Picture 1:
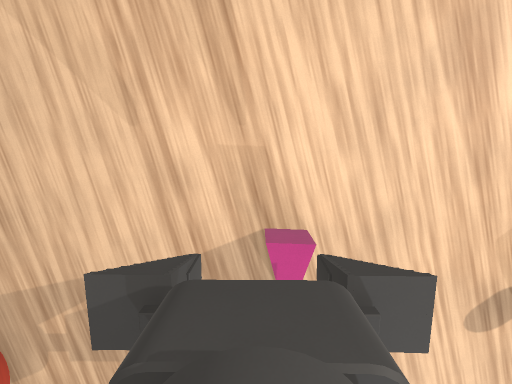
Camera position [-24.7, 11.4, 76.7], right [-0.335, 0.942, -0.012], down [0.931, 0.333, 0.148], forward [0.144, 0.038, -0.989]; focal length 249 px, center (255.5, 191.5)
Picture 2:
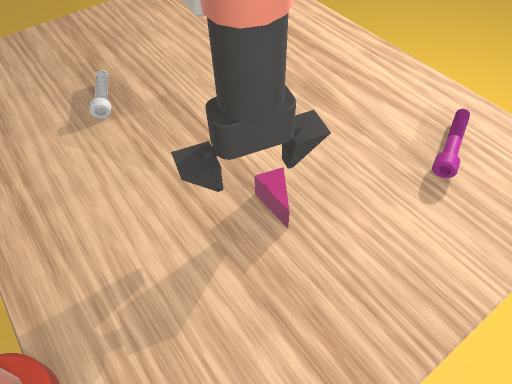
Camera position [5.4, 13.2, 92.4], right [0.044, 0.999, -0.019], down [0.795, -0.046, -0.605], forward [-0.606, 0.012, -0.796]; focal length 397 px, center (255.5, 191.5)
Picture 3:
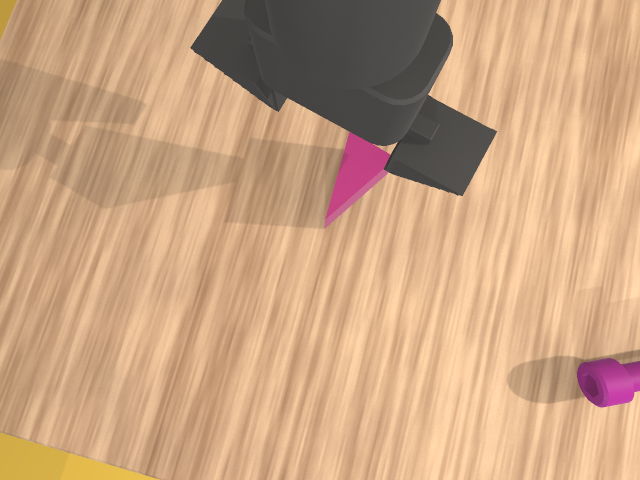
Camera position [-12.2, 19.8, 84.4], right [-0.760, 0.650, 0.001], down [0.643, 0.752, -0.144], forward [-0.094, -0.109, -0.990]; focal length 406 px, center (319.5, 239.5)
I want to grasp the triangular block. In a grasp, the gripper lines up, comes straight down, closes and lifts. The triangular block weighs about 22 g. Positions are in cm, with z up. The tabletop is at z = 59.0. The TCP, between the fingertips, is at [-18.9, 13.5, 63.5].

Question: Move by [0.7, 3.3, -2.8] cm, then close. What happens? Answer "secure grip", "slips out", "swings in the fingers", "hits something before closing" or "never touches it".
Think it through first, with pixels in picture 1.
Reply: Open fingertips: [253, 272] and [348, 273]
Their height above the table: 1.6 cm
Way in: clear.
The fingers overlap it by 1.4 cm from their tips.
Width at the pads: 1.8 cm
Once gripped, the pads press on it about 15° from head-on.
Weight: about 22 g
Center of mass: [286, 260], 0.9 cm horizontally from the middle of where it's gripped
The pads can hold that.
Answer: secure grip

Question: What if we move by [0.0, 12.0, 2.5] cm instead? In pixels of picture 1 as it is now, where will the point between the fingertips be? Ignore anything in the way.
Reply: [493, 369]

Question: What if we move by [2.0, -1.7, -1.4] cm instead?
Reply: [223, 275]

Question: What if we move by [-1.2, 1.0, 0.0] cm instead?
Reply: [282, 252]

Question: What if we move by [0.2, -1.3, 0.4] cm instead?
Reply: [235, 265]

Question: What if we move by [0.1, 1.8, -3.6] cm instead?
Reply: [282, 253]

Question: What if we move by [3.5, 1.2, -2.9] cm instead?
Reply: [257, 298]

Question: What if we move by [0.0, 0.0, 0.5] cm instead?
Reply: [258, 270]

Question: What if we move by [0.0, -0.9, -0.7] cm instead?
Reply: [245, 256]
